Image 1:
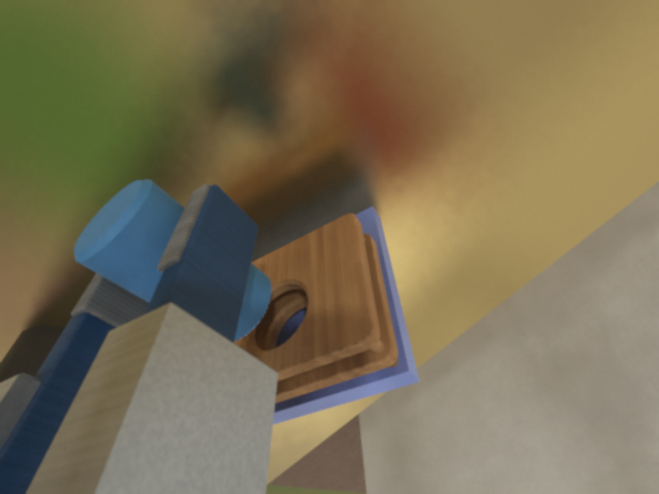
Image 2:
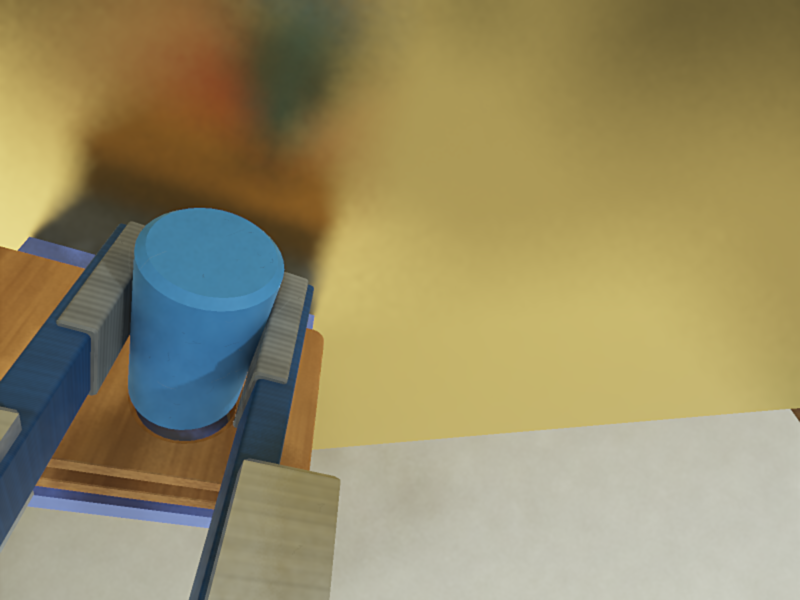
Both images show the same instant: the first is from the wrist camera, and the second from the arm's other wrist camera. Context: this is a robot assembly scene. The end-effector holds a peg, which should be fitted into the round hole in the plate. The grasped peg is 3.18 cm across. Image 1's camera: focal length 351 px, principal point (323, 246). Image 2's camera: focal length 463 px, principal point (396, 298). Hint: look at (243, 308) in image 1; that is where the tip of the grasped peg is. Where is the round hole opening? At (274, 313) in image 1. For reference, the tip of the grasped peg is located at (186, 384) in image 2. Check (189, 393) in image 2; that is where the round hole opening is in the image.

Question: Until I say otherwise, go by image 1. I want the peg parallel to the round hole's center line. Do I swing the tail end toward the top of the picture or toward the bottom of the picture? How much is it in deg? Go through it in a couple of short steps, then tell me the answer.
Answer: Tip at (243, 308)
50 mm back along its center line: (135, 233)
If it were straight, that would be at (138, 230)
The difference has a component of 4.4 px toward the bottom of the picture
At about 3.29 px/mm, that's 4.4 / 3.29 = 1.3 mm
Its tail end leans asin(1.3 / 50) = 1° that way, so its tip points toward the top of the picture
=> 1° up

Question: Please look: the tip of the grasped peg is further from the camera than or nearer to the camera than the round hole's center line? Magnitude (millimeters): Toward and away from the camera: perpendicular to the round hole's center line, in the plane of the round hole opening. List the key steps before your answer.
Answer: Image 1: tip at (243, 308), round hole at (274, 313)
Image 2: tip at (186, 384), round hole at (189, 393)
Let g be the gap along the axis, d the offset away from image 1's camera, and s the offset downward in image 1
s ≈ 6.1 mm
In image 1 it looks 11.2 mm out along the axis: 0.79 g + 0.61 d - 0.01 s = 11.2
In image 2 it looks -1.3 mm across the axis (right is positive): -0.64 d - 0.77 s = -1.3
Solving: g = 18.4 mm, d = -5.3 mm
=> 5.3 mm nearer
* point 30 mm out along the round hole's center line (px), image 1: (228, 276)
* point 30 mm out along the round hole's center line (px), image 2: (202, 342)
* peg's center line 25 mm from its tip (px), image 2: (196, 338)
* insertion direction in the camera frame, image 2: [-0.42, 0.65, 0.64]
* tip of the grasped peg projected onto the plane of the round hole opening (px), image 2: (179, 413)
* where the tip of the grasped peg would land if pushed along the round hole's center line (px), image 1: (272, 329)
